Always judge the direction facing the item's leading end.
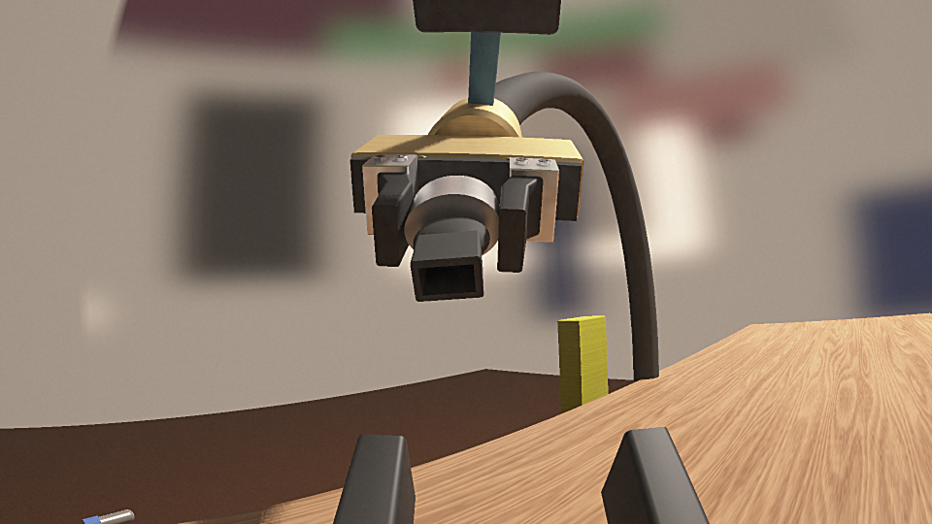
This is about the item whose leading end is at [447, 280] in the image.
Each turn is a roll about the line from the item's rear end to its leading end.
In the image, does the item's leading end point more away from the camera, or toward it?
Toward
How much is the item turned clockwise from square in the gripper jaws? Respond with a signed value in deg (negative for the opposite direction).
-6
